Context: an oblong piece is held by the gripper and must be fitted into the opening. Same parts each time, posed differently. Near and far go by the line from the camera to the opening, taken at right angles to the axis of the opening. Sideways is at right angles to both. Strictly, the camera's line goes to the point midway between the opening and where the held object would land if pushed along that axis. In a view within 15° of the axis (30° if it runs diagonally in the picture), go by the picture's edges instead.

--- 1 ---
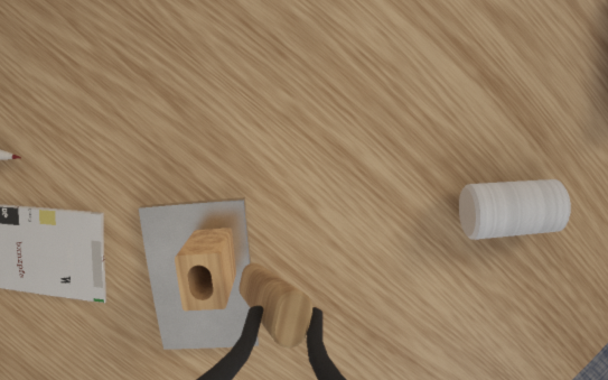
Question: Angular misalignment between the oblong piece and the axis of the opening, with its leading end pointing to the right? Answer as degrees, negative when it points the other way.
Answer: -7.6

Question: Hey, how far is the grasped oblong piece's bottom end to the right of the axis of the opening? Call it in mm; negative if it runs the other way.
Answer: 23

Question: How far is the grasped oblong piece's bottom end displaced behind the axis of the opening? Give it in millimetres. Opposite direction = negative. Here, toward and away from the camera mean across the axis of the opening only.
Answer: -11

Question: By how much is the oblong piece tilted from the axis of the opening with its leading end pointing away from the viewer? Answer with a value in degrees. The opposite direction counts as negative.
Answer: 17.6

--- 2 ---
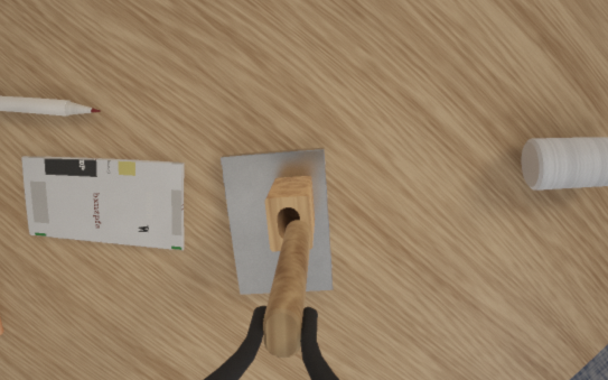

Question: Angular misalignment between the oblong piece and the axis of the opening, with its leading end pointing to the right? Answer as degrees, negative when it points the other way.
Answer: 0.0

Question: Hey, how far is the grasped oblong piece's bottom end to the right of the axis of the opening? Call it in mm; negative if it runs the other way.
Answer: 5

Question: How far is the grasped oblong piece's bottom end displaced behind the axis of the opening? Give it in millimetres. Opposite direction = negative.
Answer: -3

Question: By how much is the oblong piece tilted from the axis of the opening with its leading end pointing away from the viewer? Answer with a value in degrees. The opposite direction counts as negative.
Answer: 0.0

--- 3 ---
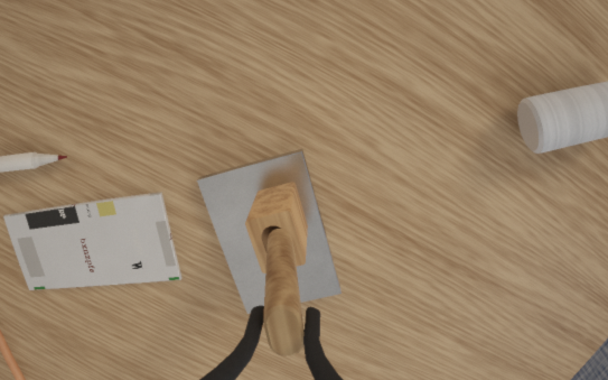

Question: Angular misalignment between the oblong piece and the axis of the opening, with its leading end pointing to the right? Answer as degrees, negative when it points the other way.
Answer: -3.6

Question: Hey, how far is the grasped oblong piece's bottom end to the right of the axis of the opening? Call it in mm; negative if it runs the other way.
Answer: 3

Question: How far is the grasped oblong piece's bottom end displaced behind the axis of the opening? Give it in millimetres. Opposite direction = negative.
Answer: -1

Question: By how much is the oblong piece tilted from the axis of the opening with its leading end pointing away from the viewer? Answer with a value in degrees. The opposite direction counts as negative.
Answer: 7.8

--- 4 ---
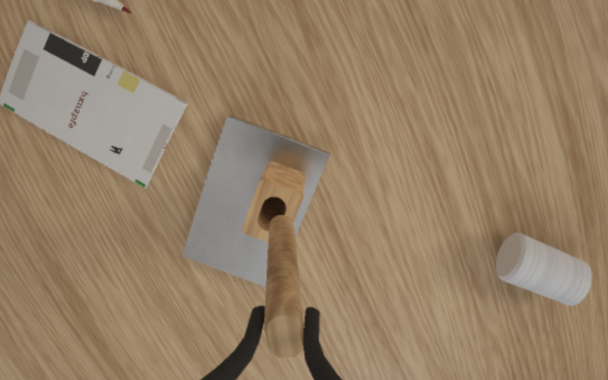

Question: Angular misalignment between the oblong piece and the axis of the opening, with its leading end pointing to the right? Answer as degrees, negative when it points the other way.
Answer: -4.7

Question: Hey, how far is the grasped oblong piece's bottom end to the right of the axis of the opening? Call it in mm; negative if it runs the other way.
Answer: 7

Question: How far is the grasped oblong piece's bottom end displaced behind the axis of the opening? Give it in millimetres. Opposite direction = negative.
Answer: 3

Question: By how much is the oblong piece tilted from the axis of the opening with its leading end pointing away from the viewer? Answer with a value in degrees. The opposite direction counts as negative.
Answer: -0.7

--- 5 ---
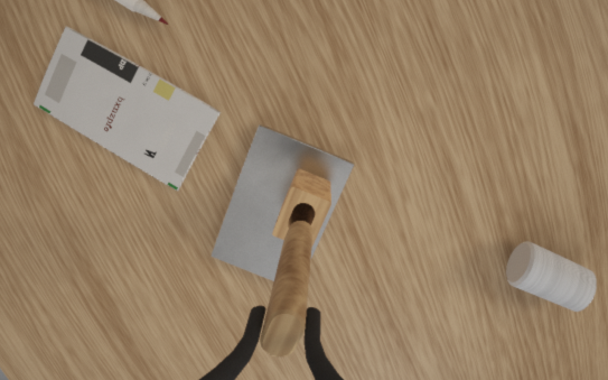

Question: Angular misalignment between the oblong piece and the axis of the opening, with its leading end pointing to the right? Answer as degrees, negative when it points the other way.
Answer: -0.4

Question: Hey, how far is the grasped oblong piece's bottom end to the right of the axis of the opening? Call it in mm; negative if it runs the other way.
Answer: 0

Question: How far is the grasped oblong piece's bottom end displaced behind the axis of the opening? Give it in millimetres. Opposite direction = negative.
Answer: 0

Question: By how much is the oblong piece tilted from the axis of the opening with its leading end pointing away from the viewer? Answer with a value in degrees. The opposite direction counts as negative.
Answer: 0.0

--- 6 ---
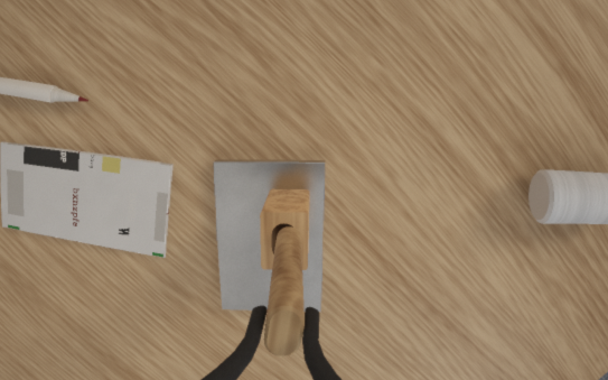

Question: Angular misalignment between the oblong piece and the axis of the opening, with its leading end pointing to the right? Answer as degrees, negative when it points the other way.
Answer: -2.0

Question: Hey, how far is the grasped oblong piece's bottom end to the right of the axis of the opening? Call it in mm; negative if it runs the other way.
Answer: 2

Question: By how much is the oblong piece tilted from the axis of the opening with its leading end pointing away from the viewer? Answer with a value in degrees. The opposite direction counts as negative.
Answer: 2.2

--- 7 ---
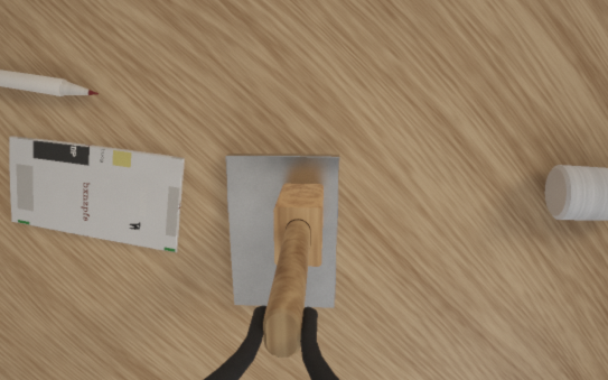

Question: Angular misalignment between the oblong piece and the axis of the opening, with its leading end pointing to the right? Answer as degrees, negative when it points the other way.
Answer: 0.0

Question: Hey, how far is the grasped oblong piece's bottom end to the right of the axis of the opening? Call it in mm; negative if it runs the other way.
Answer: 0

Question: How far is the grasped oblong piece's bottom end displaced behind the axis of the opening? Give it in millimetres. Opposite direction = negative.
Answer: 0

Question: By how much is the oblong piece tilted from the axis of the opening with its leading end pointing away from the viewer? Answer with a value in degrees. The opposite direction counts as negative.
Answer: 0.0

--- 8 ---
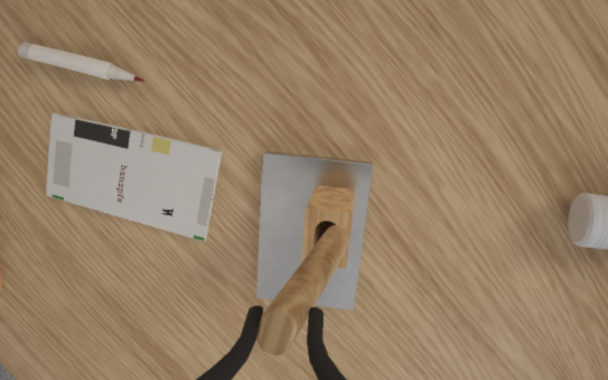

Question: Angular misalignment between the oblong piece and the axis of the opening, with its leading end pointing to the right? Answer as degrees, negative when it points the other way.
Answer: 8.9

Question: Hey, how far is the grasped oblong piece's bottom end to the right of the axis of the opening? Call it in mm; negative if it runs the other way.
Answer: 4

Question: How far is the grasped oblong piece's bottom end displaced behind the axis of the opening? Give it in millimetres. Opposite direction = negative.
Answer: -2
